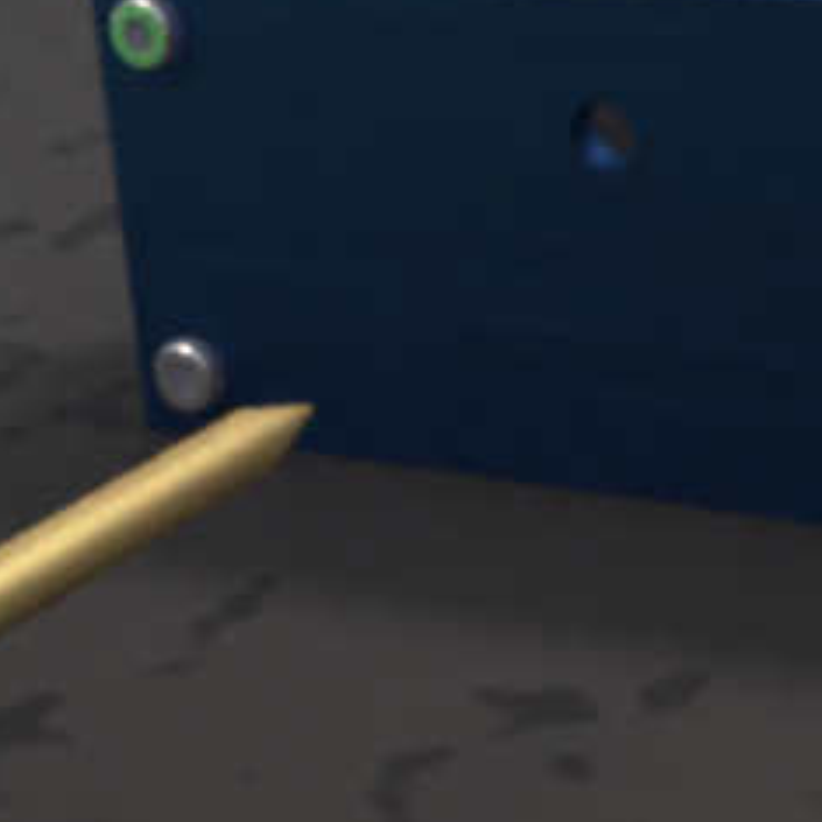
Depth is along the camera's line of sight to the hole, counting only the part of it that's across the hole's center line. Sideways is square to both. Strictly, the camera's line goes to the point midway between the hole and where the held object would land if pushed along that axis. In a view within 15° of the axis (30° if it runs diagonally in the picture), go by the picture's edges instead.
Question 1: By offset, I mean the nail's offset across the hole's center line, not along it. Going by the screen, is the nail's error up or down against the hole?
The error is down on the screen.
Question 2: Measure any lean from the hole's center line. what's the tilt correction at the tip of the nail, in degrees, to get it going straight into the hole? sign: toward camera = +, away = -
+3°
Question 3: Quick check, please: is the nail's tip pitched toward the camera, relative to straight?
No
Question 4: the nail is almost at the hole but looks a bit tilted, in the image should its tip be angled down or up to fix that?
its tip should be angled up.
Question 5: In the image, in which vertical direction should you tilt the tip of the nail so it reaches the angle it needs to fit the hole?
Up
